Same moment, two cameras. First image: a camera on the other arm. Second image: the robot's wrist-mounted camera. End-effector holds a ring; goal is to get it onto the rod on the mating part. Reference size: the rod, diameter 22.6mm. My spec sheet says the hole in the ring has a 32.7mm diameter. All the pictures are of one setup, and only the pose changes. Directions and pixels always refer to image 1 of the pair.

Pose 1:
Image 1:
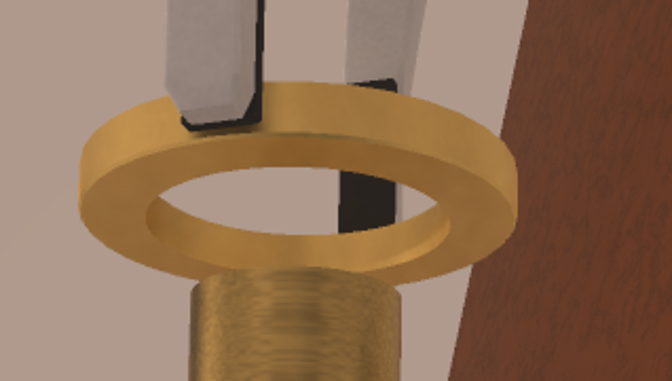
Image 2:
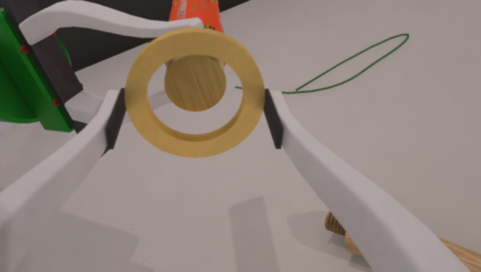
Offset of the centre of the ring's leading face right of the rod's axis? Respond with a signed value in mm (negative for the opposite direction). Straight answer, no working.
0.0
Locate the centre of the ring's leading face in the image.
(297, 227)
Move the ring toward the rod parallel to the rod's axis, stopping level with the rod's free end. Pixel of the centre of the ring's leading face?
(296, 299)
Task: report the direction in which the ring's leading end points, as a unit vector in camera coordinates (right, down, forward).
[-0.02, 0.99, -0.12]

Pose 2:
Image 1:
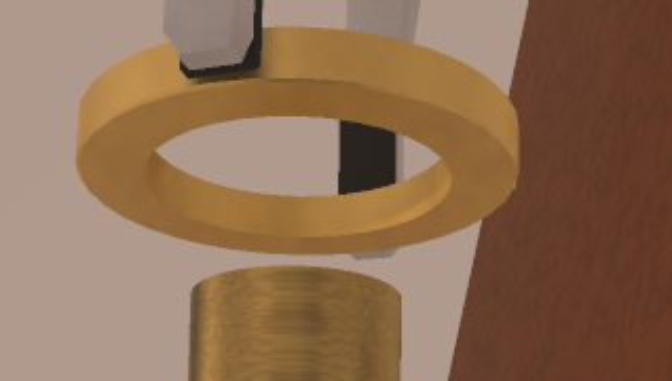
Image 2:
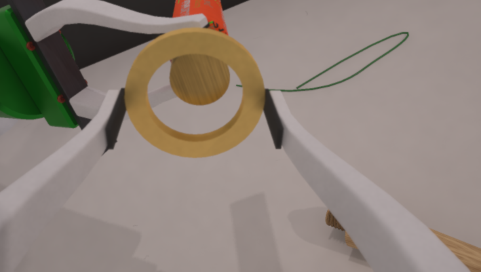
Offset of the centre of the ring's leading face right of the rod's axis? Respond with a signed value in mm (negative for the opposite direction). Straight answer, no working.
-0.1
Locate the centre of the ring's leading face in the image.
(297, 184)
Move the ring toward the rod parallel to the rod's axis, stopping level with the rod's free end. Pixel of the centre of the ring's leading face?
(295, 294)
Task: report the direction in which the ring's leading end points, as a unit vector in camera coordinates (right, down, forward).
[-0.02, 0.99, -0.12]

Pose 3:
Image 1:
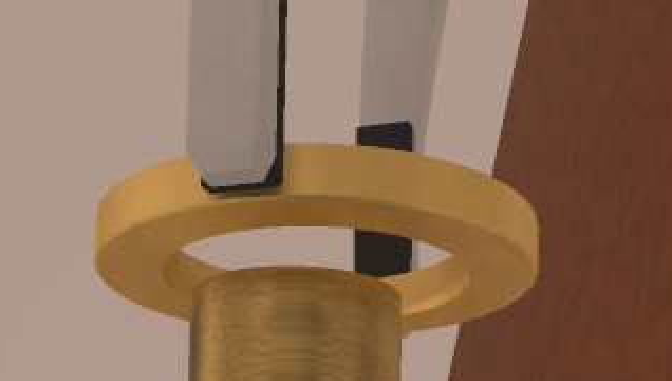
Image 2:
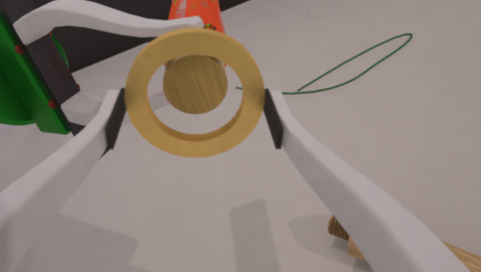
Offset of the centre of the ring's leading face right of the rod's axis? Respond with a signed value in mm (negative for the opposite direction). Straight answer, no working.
2.0
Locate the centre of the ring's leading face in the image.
(315, 280)
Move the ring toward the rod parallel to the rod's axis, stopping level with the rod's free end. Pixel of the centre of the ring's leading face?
(315, 298)
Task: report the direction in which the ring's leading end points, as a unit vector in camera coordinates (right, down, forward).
[-0.02, 0.99, -0.12]

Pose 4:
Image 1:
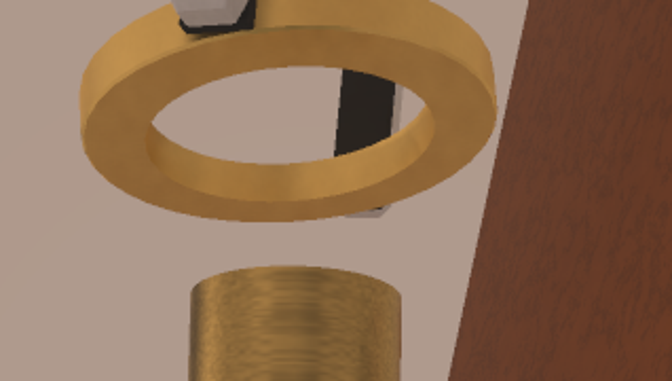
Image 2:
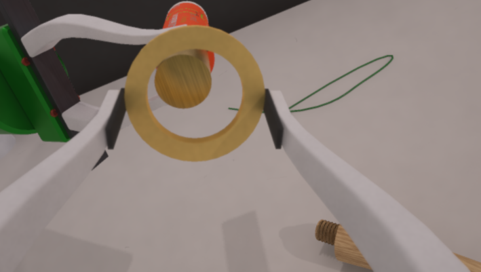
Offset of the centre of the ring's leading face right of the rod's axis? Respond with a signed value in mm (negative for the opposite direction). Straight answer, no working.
-1.0
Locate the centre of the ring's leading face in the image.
(290, 141)
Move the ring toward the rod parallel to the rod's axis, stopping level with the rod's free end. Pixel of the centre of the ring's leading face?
(286, 313)
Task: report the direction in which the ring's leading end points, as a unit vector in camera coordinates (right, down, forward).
[0.07, 0.99, -0.16]

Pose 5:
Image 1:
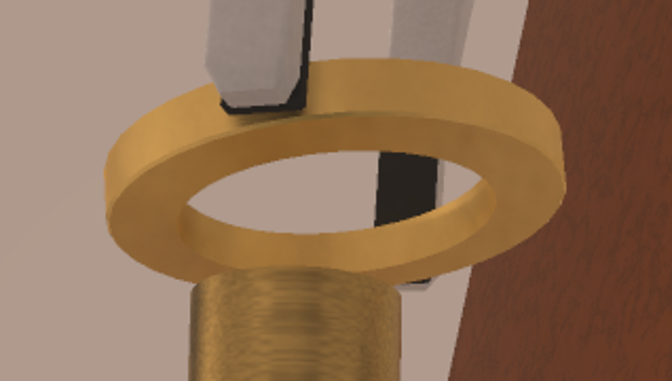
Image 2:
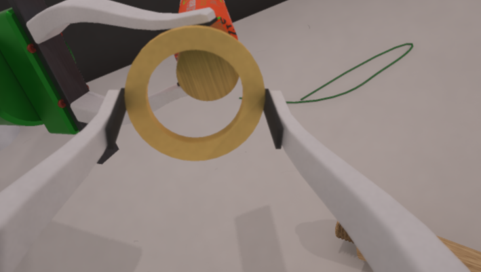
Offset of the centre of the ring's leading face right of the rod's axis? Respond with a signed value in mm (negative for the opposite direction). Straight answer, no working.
4.0
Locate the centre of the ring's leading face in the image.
(336, 221)
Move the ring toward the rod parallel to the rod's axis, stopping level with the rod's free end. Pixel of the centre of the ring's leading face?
(334, 283)
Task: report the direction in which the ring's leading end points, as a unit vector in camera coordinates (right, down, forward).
[0.07, 0.99, -0.14]
